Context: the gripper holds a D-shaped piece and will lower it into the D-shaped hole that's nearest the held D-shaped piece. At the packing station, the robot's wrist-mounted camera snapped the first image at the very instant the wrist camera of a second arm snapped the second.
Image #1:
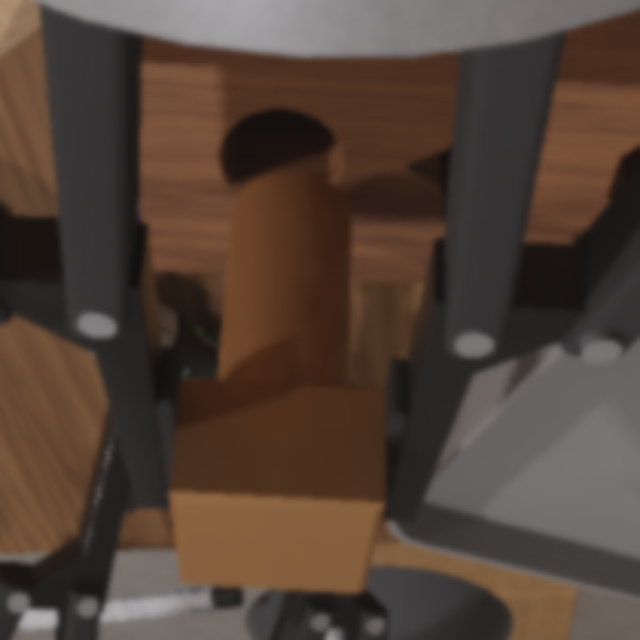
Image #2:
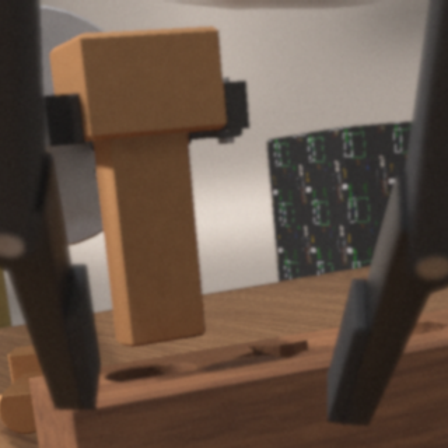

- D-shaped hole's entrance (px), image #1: [281, 160]
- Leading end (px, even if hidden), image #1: [292, 212]
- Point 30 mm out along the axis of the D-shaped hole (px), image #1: [273, 288]
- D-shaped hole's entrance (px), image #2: [150, 371]
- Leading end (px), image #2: [161, 337]
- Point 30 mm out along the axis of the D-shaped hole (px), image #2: [135, 246]
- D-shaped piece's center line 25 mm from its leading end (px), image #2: [150, 230]
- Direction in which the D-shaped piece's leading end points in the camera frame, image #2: [0.09, 0.96, 0.28]
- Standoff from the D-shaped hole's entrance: 8 mm
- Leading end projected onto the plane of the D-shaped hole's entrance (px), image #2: [165, 372]
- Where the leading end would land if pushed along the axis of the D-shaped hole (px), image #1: [293, 179]

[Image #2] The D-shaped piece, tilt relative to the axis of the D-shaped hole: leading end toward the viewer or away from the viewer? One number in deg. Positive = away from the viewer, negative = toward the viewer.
3

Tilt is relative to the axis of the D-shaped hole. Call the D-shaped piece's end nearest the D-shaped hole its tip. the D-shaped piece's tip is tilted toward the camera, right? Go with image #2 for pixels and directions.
no

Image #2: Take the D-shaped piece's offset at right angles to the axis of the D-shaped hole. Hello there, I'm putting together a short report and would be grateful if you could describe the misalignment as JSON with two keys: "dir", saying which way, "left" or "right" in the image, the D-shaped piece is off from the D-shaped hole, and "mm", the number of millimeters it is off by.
{"dir": "right", "mm": 3}

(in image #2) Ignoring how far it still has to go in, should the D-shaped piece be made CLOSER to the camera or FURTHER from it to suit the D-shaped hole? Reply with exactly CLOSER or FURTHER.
FURTHER

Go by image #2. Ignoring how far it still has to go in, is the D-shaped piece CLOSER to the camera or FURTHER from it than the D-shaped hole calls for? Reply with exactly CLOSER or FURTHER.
CLOSER

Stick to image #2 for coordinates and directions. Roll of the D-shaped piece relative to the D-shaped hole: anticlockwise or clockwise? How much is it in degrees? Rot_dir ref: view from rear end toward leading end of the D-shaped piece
0°
